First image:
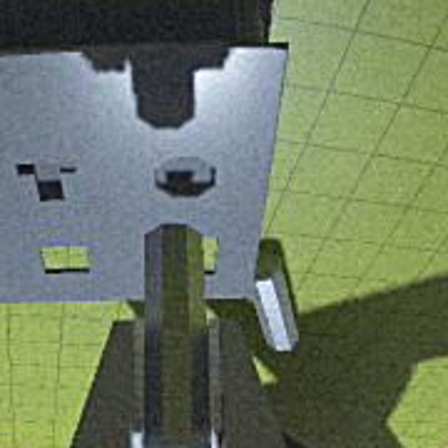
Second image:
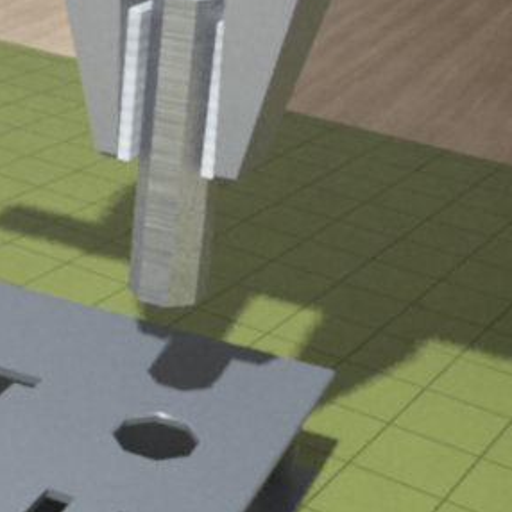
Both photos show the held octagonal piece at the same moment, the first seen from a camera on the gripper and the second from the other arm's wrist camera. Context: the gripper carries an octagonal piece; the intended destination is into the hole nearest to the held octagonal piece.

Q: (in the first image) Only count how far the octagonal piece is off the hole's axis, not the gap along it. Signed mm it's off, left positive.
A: 2.8 mm
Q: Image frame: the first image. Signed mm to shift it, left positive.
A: -2.8 mm
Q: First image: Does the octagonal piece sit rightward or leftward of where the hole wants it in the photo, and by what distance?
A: Leftward, 2.8 mm
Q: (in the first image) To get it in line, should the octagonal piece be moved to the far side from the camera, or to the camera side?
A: To the far side from the camera, 6.2 mm.
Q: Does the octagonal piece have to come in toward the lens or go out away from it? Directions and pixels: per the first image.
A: out
